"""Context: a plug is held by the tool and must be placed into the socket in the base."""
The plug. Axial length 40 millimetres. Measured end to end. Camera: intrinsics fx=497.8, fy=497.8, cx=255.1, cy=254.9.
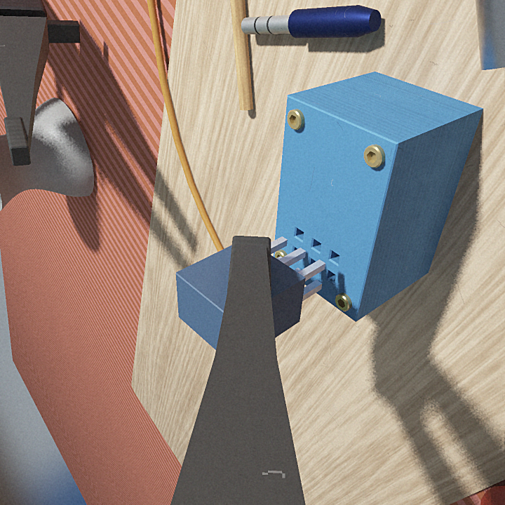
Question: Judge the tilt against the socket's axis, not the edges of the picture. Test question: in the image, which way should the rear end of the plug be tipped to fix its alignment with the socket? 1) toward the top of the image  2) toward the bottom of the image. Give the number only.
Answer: 1
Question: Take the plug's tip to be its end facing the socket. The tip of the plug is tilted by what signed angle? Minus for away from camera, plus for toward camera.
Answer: -2°
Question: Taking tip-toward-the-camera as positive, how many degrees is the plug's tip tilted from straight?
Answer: -2 degrees
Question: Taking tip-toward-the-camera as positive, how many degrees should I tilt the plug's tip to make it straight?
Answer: 2 degrees
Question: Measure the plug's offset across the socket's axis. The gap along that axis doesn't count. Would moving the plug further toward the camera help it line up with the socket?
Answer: No
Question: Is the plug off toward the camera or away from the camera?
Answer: toward the camera
